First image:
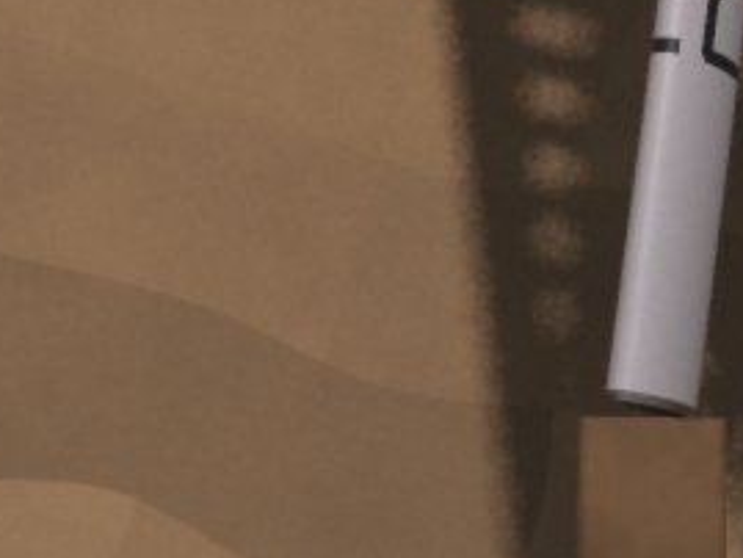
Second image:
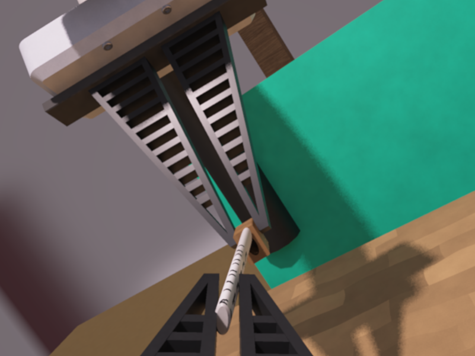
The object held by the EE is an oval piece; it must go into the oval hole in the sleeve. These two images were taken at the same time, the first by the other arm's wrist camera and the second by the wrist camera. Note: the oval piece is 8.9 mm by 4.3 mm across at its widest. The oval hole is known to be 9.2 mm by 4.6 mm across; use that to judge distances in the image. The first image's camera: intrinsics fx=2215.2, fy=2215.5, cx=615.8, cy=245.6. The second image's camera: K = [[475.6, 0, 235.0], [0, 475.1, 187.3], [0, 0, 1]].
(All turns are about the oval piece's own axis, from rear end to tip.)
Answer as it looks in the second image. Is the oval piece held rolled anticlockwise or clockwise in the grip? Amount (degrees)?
Clockwise, 0.3 degrees
